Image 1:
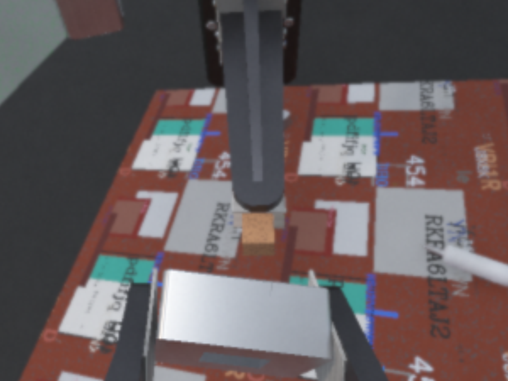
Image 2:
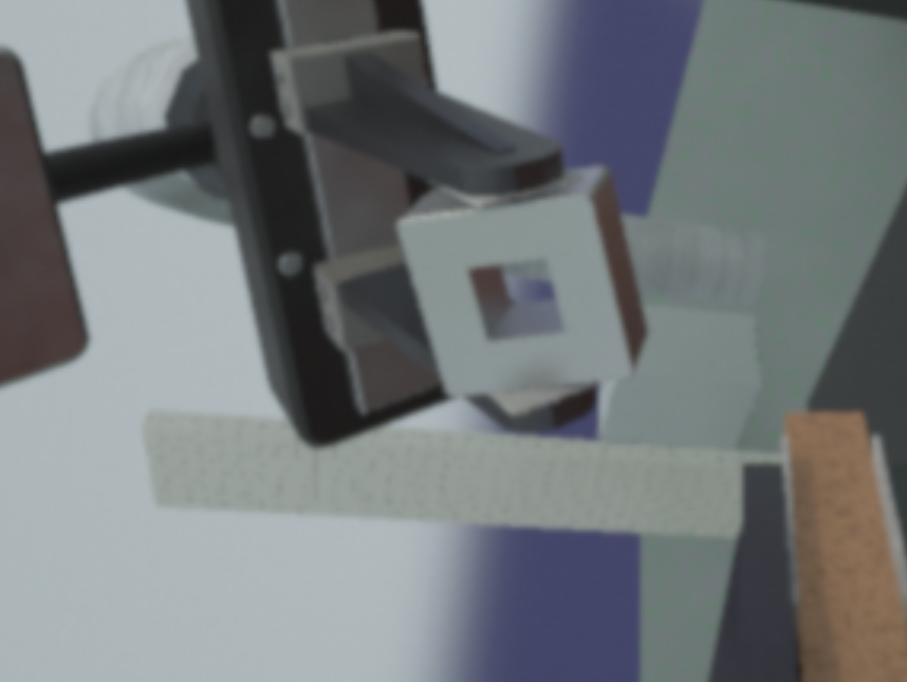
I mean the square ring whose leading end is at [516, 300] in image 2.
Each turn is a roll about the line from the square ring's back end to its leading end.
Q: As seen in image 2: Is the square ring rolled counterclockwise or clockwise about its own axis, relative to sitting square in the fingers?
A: Counterclockwise

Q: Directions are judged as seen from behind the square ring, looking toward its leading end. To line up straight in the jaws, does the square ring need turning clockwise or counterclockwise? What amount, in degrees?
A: 3.8° counterclockwise

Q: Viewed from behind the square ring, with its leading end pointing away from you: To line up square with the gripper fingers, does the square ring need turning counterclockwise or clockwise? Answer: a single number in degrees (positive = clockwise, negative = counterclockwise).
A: -3.8

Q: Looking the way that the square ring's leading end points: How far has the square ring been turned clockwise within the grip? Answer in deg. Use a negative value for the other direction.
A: 3.8
